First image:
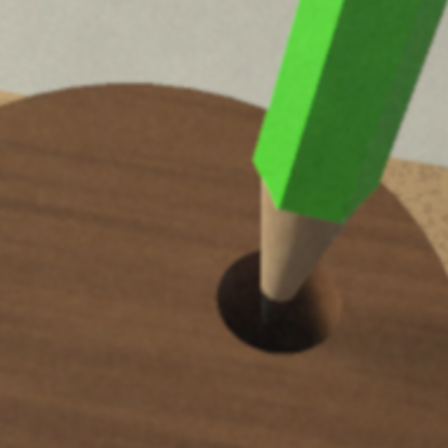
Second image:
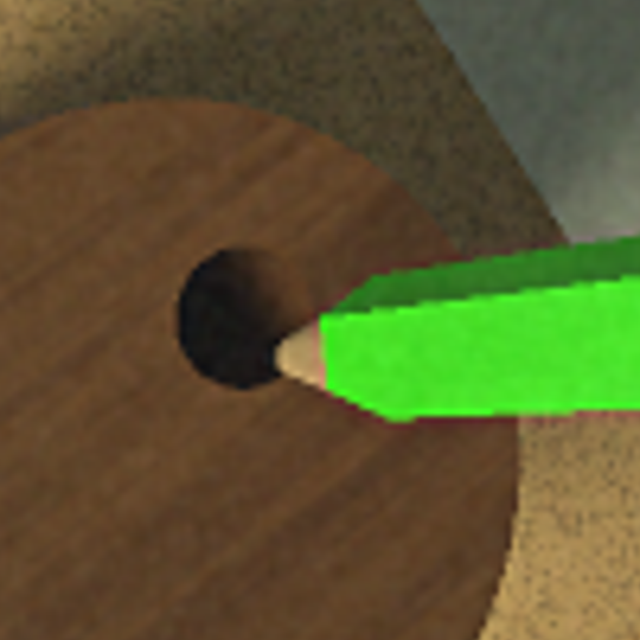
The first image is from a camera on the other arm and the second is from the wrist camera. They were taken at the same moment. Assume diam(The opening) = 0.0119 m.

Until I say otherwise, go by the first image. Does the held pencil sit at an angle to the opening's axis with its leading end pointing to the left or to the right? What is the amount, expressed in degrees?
left, 3.2°
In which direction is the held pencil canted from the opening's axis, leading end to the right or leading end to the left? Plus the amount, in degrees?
left, 3.2°
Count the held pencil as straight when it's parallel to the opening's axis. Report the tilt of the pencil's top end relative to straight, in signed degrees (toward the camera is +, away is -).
-3.1°
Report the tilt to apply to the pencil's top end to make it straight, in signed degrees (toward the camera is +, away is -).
+3.1°
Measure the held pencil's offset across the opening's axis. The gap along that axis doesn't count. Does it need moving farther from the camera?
Yes.
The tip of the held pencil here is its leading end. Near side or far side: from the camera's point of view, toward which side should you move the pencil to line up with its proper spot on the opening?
Far side
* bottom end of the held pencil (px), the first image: (268, 319)
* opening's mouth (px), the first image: (278, 300)
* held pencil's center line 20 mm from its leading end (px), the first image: (310, 190)
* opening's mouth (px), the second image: (244, 317)
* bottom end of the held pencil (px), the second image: (269, 358)
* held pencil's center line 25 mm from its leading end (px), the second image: (395, 345)
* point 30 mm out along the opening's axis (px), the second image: (388, 328)
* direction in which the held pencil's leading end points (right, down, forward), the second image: [-0.51, 0.09, 0.85]
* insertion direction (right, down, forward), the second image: [-0.50, 0.02, 0.87]
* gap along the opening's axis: 2.0 mm
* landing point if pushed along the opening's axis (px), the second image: (260, 357)
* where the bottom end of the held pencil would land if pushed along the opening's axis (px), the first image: (265, 330)
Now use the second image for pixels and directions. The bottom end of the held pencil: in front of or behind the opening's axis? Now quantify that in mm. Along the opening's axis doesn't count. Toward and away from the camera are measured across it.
behind, 1.8 mm
